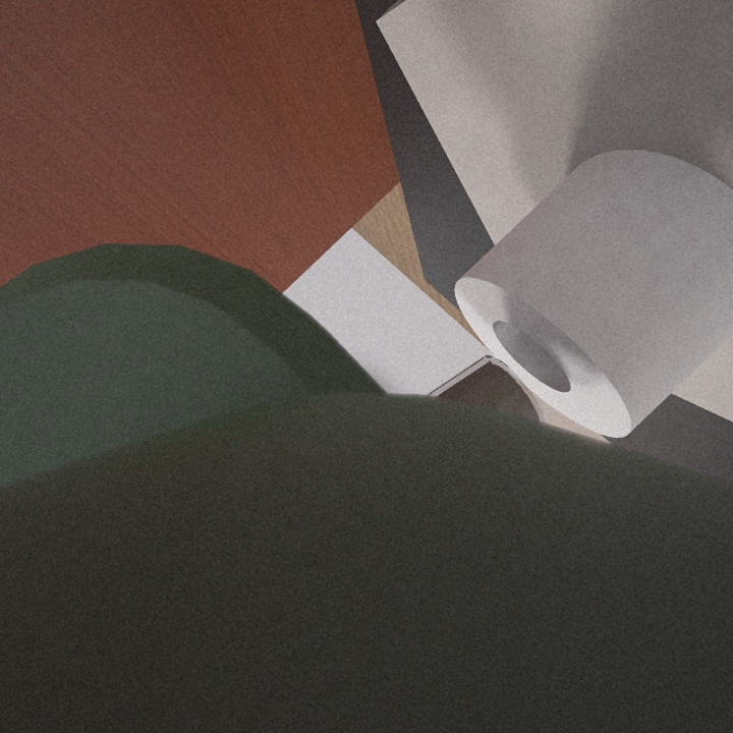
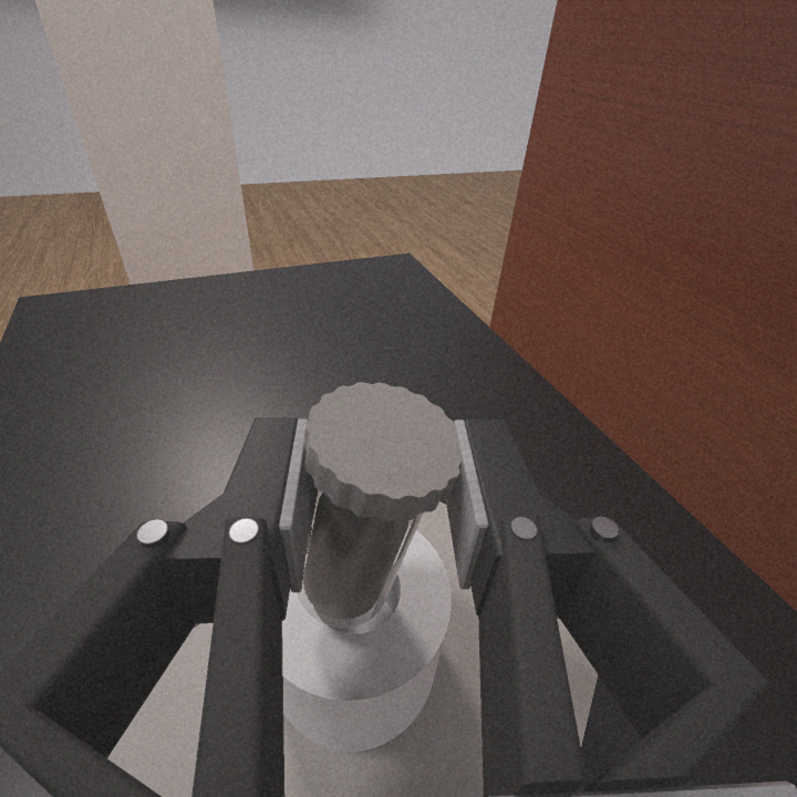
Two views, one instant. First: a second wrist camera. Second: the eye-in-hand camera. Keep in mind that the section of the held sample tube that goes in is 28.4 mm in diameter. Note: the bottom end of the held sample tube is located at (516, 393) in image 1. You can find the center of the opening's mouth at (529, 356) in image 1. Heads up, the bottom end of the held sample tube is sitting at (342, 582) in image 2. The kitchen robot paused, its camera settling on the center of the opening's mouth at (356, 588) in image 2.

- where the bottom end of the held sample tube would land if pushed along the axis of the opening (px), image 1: (544, 366)
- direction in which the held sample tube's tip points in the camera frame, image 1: [0.83, -0.55, 0.01]
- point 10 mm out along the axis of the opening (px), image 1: (505, 379)

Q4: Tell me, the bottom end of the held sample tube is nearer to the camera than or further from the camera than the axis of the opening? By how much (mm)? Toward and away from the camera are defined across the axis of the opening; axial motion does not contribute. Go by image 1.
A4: 2.9 mm nearer

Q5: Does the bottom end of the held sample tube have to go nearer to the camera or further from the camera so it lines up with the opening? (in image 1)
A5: further
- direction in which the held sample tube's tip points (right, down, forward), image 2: [-0.23, 0.75, 0.62]

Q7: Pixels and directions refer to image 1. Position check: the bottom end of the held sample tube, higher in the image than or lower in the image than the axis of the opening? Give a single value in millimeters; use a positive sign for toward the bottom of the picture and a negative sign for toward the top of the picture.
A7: 5.0

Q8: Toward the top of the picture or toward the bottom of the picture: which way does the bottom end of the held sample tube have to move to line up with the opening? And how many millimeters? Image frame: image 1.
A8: 5.0 mm up
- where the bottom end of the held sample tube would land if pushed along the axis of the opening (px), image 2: (343, 600)
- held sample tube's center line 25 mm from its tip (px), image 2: (356, 535)

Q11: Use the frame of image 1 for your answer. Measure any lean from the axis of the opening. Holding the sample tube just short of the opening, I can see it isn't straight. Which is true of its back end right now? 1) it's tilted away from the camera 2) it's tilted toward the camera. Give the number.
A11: 2

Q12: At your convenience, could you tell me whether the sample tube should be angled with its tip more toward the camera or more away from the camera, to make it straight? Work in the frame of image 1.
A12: Toward
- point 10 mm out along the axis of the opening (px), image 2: (356, 571)
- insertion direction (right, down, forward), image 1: [0.72, -0.69, 0.00]
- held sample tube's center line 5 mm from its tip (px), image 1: (502, 403)

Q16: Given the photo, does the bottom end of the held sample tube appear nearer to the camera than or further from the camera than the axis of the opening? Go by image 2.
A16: nearer

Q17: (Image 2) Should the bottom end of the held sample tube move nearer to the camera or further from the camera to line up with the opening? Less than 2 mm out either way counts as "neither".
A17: further
